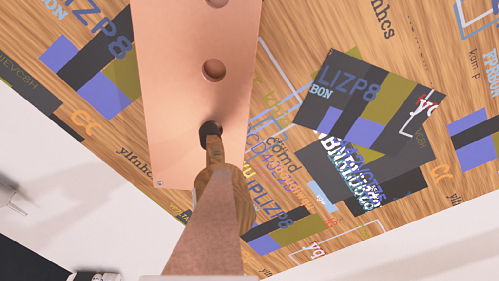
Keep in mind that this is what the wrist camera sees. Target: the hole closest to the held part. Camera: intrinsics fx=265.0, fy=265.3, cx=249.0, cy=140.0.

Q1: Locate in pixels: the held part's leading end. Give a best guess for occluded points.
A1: (208, 131)

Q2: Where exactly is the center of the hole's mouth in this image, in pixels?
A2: (212, 129)

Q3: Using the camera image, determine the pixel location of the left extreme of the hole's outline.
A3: (201, 127)

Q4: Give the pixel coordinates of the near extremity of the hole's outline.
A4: (214, 121)

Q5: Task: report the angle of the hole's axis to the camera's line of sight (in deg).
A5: 32°

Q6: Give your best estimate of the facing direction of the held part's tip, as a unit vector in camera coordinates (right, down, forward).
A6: [-0.23, -0.54, 0.81]

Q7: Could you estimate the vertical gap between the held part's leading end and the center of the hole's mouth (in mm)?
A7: 2 mm

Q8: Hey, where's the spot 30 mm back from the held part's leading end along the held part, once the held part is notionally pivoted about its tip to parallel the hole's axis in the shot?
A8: (201, 159)

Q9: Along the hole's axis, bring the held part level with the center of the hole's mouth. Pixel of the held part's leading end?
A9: (209, 129)
